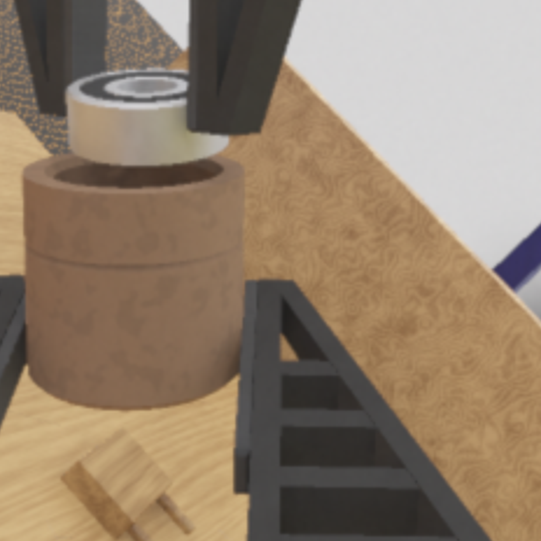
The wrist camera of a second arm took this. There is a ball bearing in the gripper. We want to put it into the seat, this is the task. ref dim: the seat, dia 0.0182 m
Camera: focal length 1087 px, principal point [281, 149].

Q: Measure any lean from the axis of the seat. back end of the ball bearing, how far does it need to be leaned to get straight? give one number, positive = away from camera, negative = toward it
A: +6°

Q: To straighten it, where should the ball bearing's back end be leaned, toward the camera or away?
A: It should be leaned away from the camera.

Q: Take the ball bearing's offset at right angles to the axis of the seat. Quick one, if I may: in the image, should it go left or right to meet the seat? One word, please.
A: left

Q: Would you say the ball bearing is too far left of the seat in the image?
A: No

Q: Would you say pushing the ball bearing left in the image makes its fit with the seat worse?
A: No

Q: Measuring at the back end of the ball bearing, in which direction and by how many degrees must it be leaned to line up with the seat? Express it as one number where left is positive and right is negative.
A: -2°

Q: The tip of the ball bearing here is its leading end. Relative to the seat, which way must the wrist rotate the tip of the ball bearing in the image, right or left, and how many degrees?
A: Left, 2 degrees
